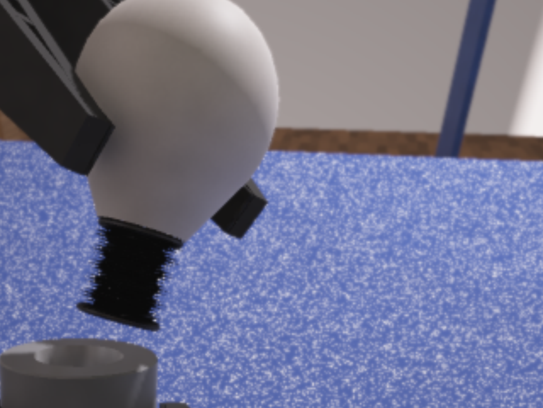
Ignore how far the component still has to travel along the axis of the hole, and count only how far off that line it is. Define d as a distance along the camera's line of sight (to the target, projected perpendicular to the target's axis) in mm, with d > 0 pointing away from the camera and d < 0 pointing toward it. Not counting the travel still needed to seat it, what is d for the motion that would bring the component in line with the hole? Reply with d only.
6

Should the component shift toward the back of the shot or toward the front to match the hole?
Toward the back

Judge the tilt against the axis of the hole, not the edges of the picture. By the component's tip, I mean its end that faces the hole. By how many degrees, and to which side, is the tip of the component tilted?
14.9° to the left

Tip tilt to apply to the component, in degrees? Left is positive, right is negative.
-14.9°

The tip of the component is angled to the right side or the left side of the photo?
It is angled to the left side.

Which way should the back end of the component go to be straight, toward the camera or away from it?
Toward the camera, by 7.2°.

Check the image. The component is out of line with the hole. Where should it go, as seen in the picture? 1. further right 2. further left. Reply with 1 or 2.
2
